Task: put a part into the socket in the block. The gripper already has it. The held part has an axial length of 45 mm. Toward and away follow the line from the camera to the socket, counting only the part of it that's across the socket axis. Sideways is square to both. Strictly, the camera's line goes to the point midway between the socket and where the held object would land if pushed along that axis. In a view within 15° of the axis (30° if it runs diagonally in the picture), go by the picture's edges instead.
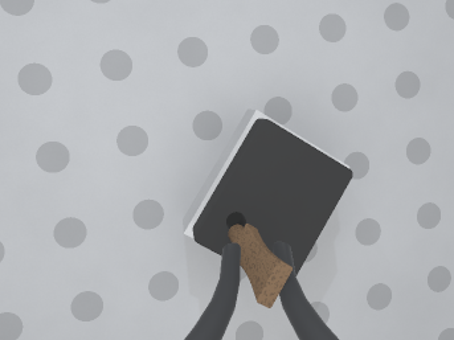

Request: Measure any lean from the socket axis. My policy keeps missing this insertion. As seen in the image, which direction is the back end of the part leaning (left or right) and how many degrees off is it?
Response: Right, 4 degrees

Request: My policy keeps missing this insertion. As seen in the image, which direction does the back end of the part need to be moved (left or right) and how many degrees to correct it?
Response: Left, 4 degrees

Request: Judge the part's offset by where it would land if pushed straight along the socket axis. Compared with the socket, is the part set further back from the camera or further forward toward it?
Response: Further back

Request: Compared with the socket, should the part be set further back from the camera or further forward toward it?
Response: Further forward

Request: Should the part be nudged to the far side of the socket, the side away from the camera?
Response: No

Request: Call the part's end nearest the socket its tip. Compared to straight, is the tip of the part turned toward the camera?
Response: Yes

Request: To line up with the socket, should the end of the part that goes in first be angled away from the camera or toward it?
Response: away

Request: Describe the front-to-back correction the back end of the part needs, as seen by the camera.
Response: Leaning toward the camera
